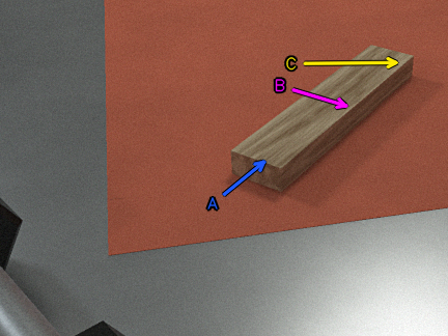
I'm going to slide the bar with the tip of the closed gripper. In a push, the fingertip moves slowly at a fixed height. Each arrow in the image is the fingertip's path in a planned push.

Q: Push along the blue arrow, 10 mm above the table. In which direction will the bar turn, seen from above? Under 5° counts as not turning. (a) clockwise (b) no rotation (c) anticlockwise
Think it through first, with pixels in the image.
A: The push goes from (224, 194) to (263, 162).
In the image, it goes mostly right.
The center of mass is at (332, 108).
The push's line passes through the center of mass.
Pushing right, through the center of mass, slides it with almost no turn.
Answer: b
